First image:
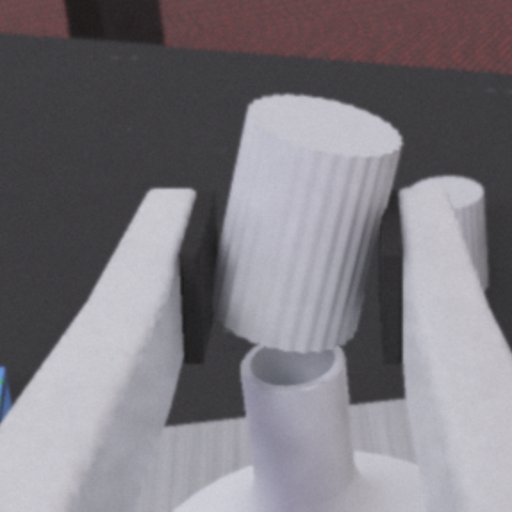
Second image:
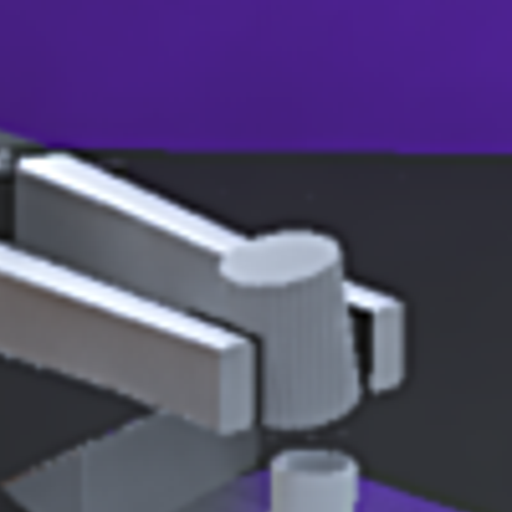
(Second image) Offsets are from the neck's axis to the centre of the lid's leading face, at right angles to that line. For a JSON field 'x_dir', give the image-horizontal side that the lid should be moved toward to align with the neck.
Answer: right

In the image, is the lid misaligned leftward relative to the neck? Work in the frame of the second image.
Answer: Yes

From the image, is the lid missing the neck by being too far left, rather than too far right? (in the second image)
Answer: Yes

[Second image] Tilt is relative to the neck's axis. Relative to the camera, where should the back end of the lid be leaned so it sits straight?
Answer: Away from the camera

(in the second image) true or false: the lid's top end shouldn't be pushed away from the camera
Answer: false

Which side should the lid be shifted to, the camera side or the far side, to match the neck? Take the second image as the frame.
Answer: The camera side, 3 mm.

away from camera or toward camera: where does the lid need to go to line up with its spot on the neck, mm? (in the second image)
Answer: toward camera, 3 mm

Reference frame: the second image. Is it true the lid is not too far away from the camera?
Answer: No

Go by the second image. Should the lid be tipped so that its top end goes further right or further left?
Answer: right

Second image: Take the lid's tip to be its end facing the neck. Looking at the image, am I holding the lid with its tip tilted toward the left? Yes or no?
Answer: No

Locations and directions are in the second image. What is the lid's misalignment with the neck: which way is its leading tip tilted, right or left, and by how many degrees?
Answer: Right, 11 degrees
